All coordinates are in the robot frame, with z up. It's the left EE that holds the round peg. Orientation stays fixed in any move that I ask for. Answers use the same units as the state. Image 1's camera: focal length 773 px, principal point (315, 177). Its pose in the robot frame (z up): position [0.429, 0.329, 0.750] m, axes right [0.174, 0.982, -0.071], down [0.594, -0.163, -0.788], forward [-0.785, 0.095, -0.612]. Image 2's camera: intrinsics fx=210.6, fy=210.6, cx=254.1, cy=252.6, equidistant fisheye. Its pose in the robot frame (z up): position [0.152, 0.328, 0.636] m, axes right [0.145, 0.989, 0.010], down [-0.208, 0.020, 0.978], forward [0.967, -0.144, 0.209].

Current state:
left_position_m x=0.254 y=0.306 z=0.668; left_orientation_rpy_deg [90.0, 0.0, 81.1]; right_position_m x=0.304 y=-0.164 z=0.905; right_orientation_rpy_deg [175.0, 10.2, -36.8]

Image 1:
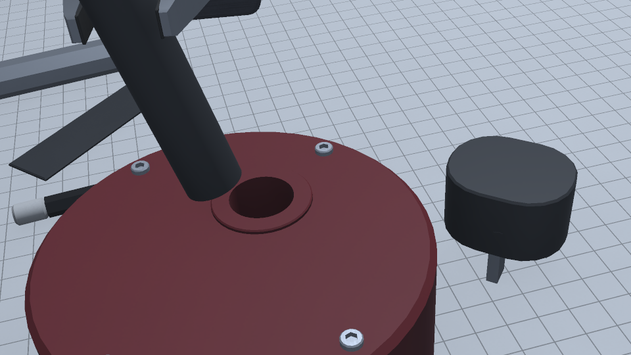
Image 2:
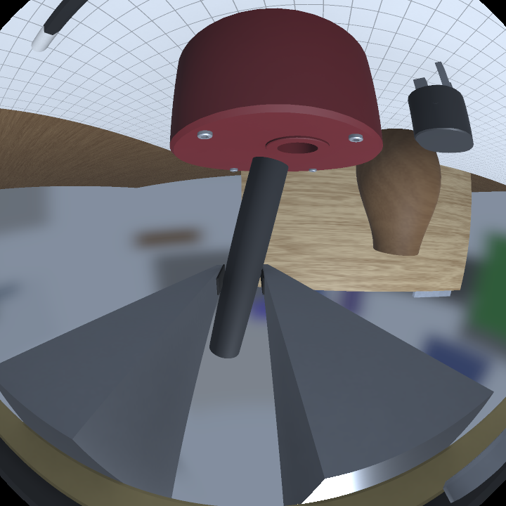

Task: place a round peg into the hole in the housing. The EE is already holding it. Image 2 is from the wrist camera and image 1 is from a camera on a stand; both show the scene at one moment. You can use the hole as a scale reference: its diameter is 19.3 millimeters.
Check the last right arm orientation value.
[175.0, 10.2, -36.8]

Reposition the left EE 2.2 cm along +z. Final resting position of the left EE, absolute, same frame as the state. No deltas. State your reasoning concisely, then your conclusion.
Now at x=0.254 y=0.306 z=0.668
Move by x=0.000 y=0.000 z=0.022
x: 0.254 + 0.000 = 0.254
y: 0.306 + 0.000 = 0.306
z: 0.668 + 0.022 = 0.690
So: x=0.254 y=0.306 z=0.690
